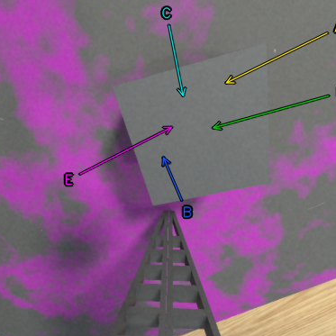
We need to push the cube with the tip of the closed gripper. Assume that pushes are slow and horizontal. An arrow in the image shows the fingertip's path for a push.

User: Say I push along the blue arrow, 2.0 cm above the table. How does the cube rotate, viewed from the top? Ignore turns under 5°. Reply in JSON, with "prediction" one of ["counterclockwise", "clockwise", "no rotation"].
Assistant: {"prediction": "clockwise"}

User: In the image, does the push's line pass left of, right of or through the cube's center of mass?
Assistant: Left of it

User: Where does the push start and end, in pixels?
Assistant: From [181, 200] to [163, 157]
